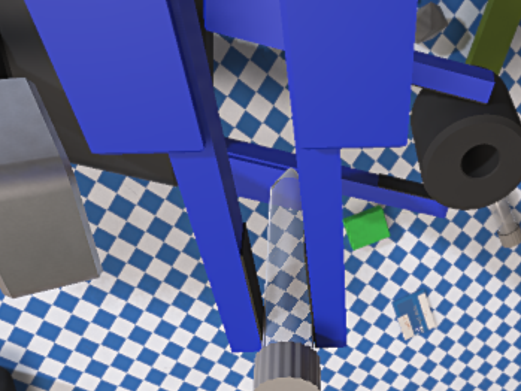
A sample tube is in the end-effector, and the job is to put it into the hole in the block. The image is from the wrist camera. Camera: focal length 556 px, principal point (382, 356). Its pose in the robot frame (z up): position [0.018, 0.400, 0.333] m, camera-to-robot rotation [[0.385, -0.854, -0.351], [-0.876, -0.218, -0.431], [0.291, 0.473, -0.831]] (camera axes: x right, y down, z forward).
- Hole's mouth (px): (480, 162)
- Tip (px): (291, 172)
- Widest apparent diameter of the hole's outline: 40 px
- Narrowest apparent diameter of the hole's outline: 31 px
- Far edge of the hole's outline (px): (481, 178)
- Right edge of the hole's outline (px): (499, 158)
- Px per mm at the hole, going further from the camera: 2.2
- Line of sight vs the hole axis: 37.6°
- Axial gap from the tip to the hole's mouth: 34 mm
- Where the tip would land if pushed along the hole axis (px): (292, 113)
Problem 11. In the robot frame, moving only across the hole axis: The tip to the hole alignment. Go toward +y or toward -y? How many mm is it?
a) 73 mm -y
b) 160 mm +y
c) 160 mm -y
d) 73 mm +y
a
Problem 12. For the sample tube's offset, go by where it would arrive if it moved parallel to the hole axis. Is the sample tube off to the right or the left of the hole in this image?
The left
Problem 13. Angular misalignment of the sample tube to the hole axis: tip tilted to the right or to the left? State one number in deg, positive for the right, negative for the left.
0.1
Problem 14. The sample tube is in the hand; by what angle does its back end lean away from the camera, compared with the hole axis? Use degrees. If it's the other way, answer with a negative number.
-0.1
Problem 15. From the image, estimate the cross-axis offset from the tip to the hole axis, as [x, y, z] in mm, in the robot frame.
[11.0, -72.8, 5.6]
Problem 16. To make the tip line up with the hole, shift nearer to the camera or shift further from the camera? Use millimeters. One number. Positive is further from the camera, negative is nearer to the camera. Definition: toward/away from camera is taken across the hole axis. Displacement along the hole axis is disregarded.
35
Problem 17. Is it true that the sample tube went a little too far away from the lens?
No
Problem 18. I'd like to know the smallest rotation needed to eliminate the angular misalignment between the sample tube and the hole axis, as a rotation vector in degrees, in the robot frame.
[0, 0, 0]
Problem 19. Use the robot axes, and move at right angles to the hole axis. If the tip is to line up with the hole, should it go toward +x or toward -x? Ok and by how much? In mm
+x, 11 mm
